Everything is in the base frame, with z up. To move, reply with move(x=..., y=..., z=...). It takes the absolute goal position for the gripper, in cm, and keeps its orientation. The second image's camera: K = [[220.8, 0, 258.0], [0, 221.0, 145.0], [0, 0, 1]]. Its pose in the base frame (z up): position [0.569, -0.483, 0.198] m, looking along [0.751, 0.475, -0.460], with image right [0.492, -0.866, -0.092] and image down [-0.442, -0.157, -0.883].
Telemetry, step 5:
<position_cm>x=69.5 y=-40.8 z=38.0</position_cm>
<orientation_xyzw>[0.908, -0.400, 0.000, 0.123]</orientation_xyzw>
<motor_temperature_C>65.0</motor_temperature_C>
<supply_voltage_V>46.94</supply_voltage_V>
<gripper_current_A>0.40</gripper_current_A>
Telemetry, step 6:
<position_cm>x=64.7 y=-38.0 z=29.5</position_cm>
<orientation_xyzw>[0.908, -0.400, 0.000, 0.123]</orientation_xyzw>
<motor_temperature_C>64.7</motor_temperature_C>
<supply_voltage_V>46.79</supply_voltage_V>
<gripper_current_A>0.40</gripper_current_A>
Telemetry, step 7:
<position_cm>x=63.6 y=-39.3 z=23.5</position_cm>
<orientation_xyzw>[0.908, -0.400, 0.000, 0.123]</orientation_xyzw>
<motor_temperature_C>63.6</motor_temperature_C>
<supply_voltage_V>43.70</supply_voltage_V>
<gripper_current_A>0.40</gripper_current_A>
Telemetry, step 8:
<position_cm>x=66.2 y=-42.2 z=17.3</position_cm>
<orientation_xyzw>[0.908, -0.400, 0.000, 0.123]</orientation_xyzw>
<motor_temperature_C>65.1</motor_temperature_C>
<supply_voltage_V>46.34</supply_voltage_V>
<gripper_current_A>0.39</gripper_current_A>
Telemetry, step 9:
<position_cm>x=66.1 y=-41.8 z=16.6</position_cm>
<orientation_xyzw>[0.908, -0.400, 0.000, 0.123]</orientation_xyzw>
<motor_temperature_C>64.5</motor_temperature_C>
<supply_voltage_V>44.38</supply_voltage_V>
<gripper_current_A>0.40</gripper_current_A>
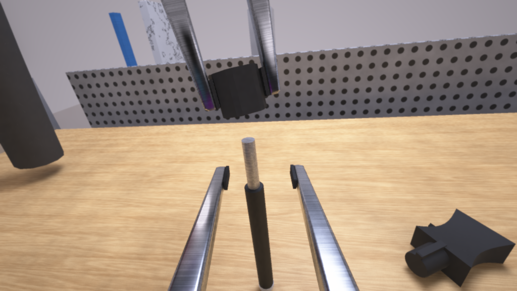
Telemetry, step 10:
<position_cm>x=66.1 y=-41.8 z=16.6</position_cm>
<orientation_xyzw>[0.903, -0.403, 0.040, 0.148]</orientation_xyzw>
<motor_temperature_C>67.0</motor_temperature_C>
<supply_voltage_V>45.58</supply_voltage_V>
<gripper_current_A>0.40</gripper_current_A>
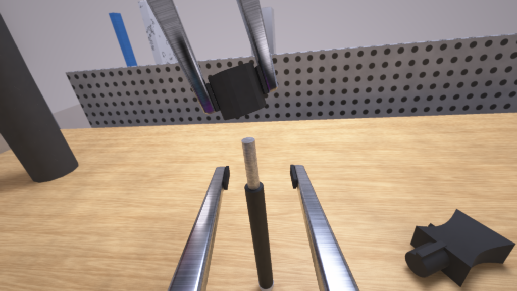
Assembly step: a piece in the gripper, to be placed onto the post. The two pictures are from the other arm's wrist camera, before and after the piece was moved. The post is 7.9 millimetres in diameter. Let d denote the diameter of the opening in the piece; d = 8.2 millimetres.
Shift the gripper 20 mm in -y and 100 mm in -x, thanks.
move(x=56.1, y=-43.8, z=16.6)
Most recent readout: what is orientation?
[0.903, -0.403, 0.040, 0.148]
